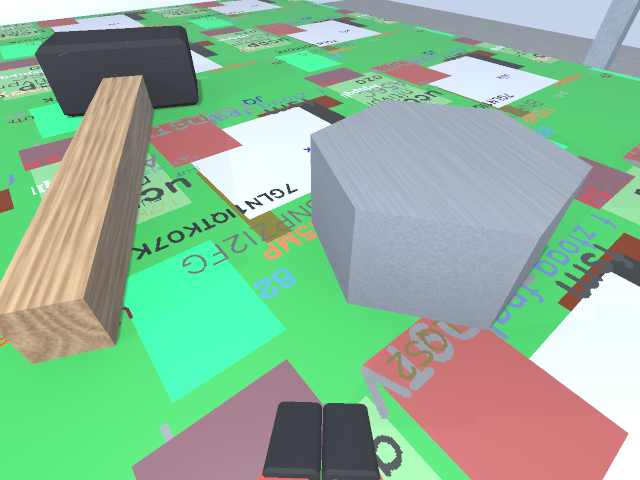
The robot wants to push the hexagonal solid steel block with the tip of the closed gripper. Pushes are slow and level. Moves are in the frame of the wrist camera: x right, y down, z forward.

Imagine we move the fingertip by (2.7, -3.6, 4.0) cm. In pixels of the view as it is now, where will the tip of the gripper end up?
(406, 256)

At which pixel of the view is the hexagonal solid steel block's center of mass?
(429, 198)

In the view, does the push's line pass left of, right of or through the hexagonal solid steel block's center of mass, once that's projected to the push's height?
Through it

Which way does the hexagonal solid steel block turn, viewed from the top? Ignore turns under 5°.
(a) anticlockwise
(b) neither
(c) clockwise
b

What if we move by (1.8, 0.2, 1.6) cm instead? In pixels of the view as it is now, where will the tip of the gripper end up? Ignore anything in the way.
(393, 409)

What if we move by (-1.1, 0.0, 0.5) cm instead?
(272, 422)

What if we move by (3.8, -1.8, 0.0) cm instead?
(505, 349)
